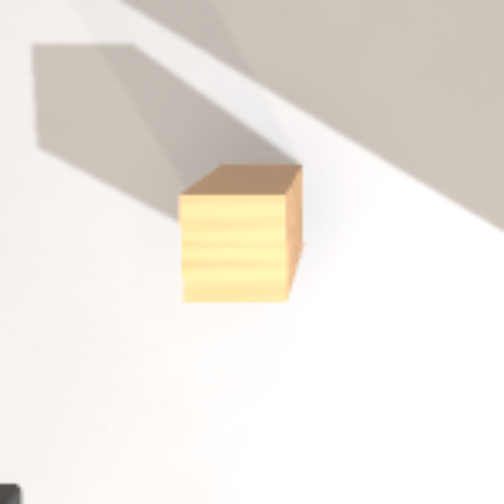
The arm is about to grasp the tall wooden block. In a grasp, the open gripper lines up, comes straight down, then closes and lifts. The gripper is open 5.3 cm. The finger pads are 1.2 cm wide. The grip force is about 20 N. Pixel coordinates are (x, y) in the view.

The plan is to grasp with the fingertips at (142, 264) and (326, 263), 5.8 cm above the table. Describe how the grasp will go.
It's held firmly, and lifts cleanly.
